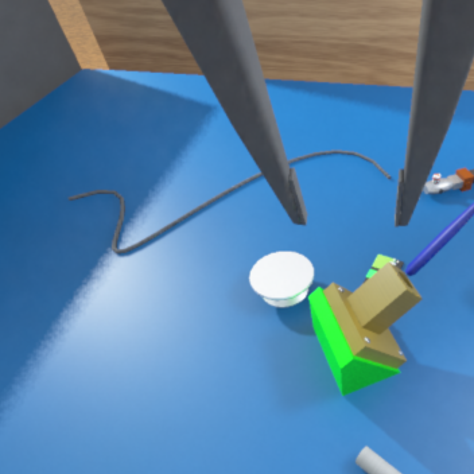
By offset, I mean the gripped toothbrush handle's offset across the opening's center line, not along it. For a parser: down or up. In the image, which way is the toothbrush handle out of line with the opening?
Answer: up
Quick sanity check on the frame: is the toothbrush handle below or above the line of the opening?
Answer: Above
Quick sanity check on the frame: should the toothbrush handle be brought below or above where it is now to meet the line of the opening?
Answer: Below
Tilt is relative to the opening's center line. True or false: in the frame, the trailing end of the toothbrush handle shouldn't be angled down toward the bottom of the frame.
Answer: False
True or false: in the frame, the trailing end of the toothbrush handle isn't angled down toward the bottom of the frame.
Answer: True
